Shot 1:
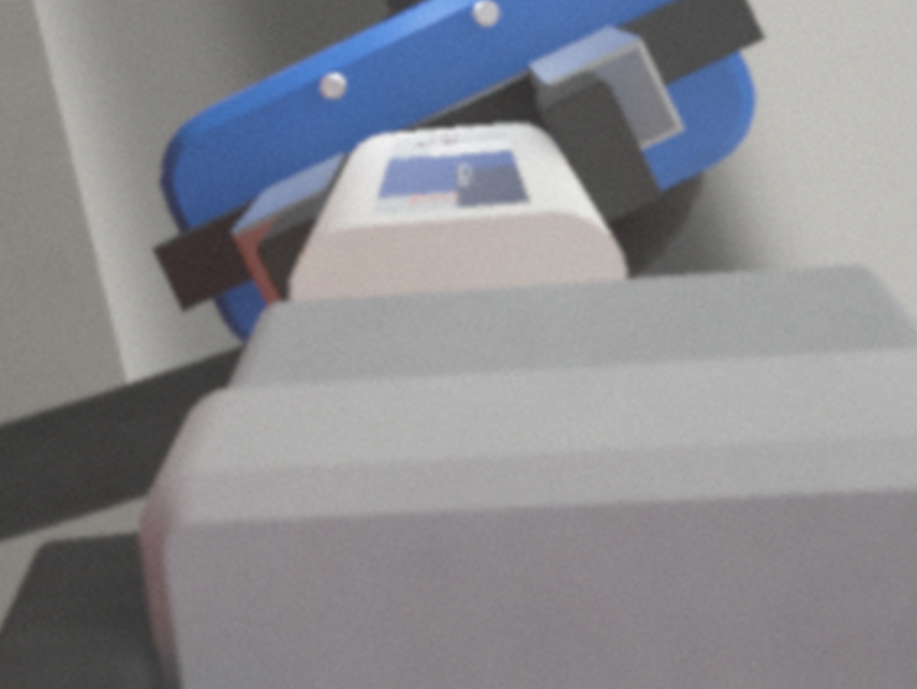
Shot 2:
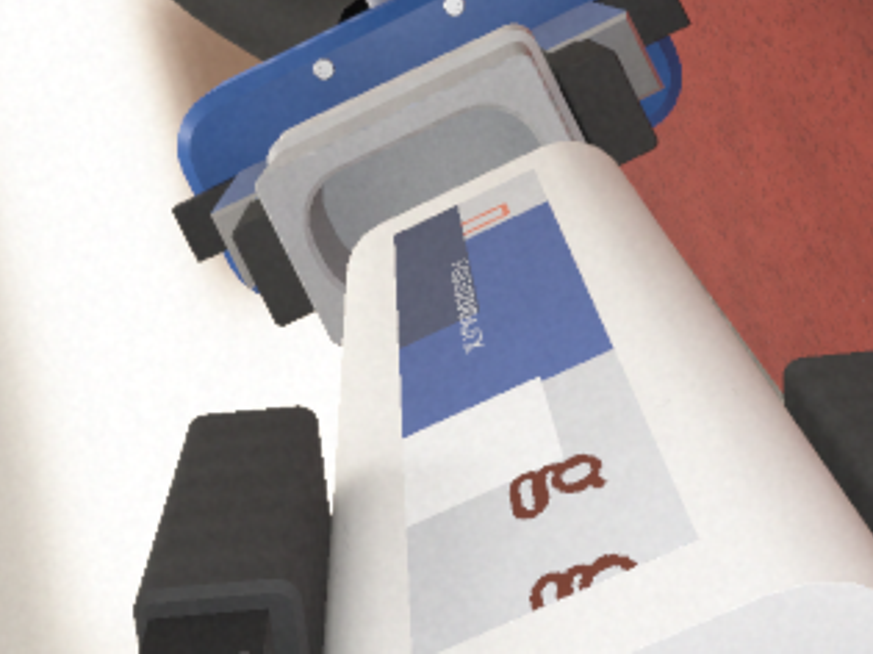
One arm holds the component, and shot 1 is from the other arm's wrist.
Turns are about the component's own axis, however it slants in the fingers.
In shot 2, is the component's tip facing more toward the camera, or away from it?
Away
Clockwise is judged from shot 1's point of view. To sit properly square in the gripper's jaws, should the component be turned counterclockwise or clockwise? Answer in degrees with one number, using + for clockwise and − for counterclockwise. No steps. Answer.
-21
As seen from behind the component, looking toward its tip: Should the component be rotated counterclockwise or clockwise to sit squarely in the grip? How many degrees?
Clockwise, 21 degrees
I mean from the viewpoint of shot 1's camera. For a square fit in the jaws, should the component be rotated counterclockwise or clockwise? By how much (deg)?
Counterclockwise, 21 degrees
